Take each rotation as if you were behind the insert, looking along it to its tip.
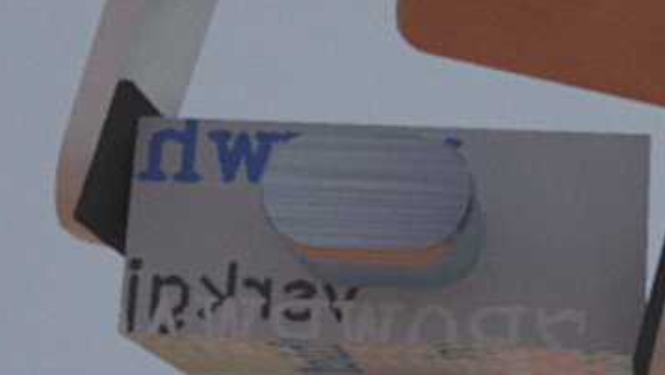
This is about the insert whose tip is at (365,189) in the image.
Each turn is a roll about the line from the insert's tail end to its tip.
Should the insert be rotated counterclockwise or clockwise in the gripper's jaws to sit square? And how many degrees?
13° counterclockwise

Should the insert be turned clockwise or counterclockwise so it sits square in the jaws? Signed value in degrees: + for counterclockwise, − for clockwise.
+13
